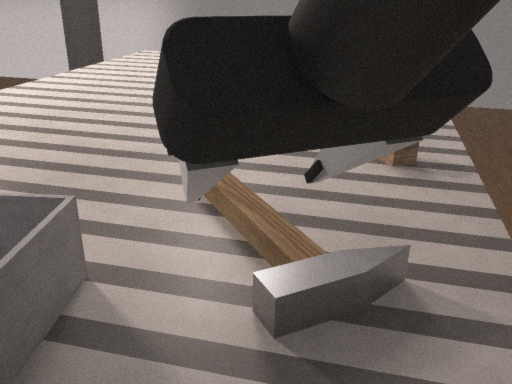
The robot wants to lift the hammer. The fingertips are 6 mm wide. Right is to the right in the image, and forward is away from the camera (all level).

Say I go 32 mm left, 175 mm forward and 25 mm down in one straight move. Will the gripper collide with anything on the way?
No
